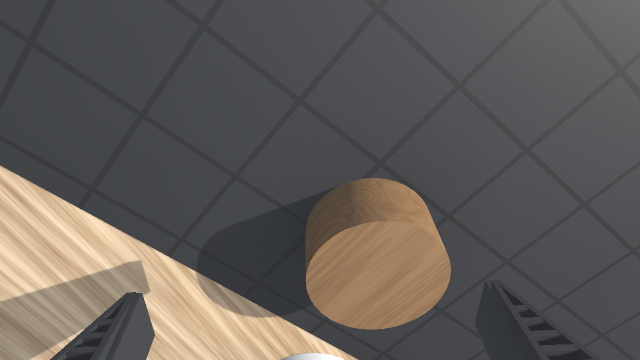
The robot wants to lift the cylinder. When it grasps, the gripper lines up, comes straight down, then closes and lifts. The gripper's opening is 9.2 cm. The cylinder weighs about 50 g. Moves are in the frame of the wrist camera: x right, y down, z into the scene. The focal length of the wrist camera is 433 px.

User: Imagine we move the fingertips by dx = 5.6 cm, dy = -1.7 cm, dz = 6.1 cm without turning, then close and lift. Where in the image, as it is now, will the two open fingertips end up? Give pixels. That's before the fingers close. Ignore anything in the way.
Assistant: [339, 228] and [557, 221]

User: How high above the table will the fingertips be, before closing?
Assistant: 1.5 cm

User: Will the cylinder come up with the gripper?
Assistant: No

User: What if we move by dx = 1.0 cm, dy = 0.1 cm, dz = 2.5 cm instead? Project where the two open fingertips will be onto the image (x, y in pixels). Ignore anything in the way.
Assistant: [208, 293] and [481, 284]
